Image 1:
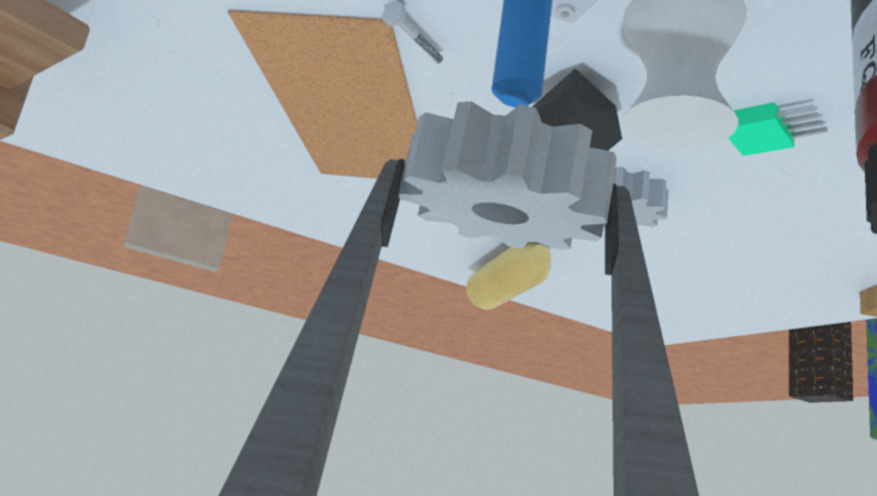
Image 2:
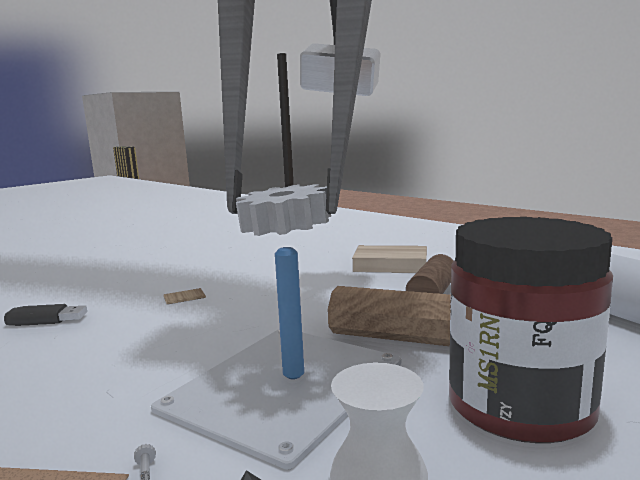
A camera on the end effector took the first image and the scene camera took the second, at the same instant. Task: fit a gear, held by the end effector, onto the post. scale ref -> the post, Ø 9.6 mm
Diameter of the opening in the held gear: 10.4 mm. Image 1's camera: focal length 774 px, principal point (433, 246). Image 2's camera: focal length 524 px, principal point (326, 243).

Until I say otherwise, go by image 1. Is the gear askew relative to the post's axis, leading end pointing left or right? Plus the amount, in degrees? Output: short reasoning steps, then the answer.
Leading end at (512, 152)
10 mm back along its center line: (502, 202)
If it were straight, that would be at (506, 202)
The difference has a component of 4.0 px left
At about 5.61 px/mm, that's 4.0 / 5.61 = 0.7 mm
Its tail end leans asin(0.7 / 10) = 4° that way, so its leading end points right
So: right, 4°
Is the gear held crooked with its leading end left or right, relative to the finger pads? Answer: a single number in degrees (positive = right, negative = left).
+4
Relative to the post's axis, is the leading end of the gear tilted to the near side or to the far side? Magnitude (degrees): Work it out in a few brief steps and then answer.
If it were straight, the gear would be seen about 64° from end-on
It's seen about 66° from end-on
Its tail end leans 66 - 64 = 2° to the far side, so its leading end points to the near side
So: near side, 2°
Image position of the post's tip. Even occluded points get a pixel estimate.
(515, 99)
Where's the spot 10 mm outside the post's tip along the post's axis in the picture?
(509, 147)
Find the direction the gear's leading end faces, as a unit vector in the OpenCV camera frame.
[0.21, -0.94, 0.28]
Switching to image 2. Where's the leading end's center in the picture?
(285, 222)
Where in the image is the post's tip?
(285, 248)
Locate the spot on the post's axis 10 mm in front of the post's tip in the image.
(284, 225)
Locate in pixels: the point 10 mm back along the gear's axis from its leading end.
(282, 198)
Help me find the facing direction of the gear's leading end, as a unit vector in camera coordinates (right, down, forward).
[0.12, 0.96, 0.27]
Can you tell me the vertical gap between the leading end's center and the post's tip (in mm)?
11.0 mm
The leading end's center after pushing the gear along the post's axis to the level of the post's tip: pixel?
(287, 248)
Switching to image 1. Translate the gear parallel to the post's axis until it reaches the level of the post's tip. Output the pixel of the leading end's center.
(519, 99)
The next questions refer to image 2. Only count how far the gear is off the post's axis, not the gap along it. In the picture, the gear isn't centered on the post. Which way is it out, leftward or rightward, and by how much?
Rightward, 0.6 mm
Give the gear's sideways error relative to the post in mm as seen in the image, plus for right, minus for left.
+0.6 mm
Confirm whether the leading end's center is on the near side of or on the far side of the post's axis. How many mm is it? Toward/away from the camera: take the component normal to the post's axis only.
near side, 0.1 mm
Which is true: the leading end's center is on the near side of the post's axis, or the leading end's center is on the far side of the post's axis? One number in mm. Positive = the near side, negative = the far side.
+0.1
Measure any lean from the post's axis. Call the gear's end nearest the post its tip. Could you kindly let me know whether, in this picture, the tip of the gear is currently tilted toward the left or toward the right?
The tip is tilted toward the right.
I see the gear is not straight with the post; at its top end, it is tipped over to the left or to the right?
It is tipped to the left.
